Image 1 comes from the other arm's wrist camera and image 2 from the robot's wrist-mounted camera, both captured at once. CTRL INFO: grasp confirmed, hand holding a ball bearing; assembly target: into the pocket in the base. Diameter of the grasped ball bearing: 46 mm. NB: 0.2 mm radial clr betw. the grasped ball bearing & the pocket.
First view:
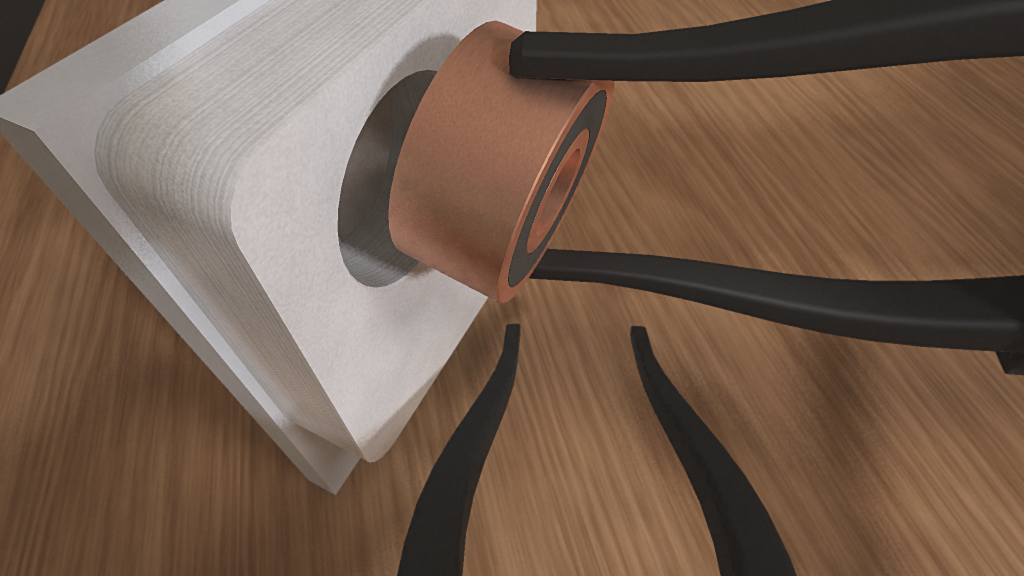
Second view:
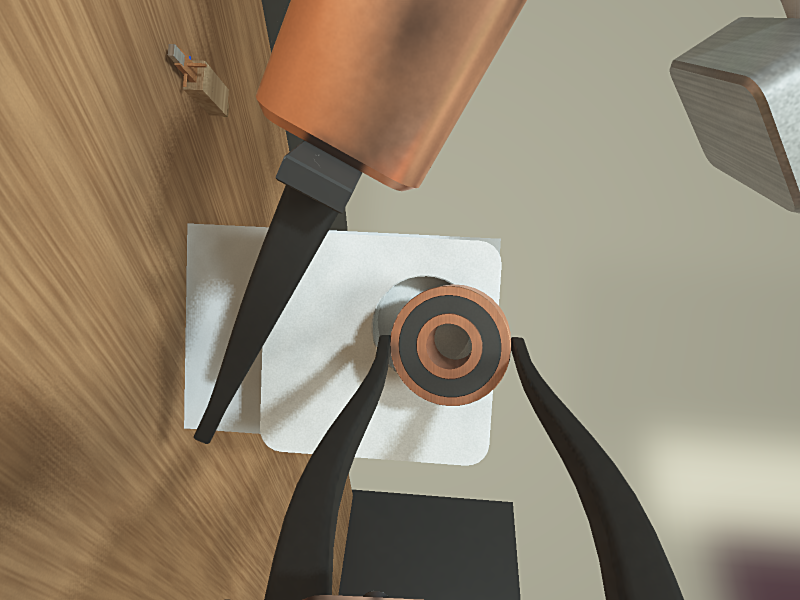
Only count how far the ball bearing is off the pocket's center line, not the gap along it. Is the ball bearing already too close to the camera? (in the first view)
Yes
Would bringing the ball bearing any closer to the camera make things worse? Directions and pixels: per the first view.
Yes
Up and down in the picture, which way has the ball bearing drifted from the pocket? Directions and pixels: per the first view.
Up
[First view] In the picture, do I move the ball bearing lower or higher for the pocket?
Move it lower in the picture.
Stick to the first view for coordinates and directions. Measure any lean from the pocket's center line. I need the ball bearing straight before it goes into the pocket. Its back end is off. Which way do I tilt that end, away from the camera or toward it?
Toward the camera.
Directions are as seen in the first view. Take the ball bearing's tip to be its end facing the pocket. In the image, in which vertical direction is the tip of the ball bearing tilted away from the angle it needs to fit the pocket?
Up
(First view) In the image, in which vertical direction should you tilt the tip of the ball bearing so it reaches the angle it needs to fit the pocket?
Down
